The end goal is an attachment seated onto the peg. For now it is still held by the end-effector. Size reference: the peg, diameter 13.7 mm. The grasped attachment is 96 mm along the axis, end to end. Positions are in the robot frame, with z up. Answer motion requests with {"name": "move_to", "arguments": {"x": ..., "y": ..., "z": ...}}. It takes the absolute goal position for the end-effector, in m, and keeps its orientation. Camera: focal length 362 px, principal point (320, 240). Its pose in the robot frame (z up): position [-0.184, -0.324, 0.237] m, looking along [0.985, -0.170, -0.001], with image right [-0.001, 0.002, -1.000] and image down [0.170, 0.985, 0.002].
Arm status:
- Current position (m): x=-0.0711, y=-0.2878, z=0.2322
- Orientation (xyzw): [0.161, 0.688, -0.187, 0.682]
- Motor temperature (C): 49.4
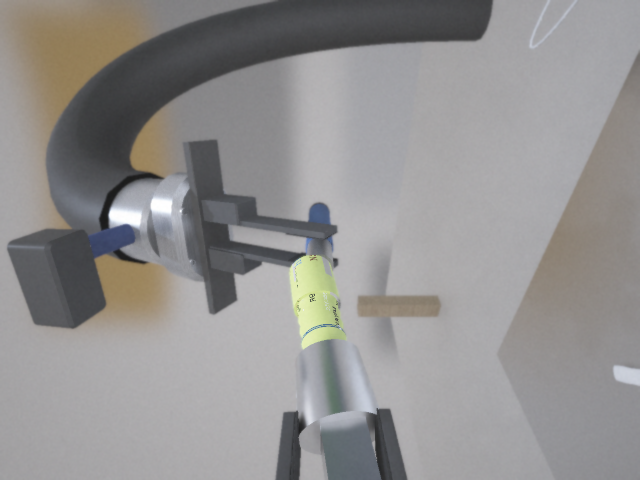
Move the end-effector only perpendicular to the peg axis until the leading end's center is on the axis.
{"name": "move_to", "arguments": {"x": -0.0690, "y": -0.2839, "z": 0.2281}}

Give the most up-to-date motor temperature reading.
49.4 C

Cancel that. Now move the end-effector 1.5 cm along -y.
{"name": "move_to", "arguments": {"x": -0.0711, "y": -0.3028, "z": 0.2322}}
